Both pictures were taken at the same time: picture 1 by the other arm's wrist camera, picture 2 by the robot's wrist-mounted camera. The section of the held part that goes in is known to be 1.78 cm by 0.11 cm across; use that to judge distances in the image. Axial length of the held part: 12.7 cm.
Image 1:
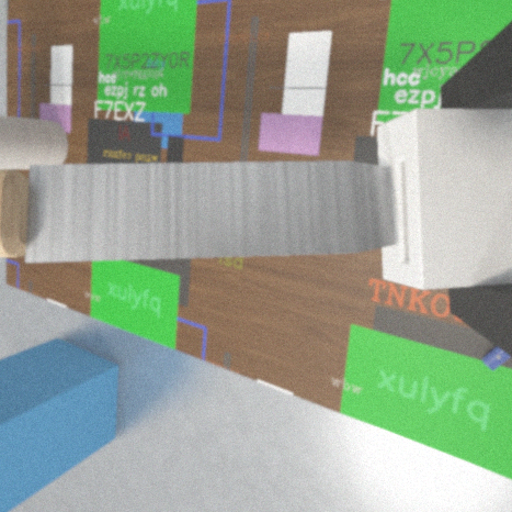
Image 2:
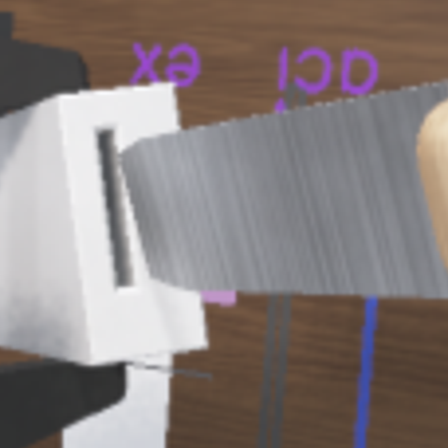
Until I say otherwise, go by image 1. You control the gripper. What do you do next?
Tilt the held part's rear end 6° closer to the camera, pivoting on its tip. Roll it 8° clockwise, as seen from its rear end. Move the held part 1 mm down in the image and 2 mm closer to the camera. Then slide it straight in.
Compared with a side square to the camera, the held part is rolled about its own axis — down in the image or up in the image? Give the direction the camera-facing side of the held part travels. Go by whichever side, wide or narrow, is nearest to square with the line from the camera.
Up
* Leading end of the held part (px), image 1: (392, 205)
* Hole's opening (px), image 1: (402, 210)
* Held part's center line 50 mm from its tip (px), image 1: (129, 211)
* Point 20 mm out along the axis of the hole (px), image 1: (300, 214)
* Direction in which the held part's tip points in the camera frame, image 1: [1.00, -0.02, 0.08]
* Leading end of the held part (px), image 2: (135, 215)
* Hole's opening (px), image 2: (117, 209)
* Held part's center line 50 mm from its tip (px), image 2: (358, 198)
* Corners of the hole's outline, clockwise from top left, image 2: (98, 130), (116, 128), (136, 286), (119, 289)
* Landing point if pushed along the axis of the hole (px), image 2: (133, 215)
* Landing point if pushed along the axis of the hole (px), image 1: (397, 205)
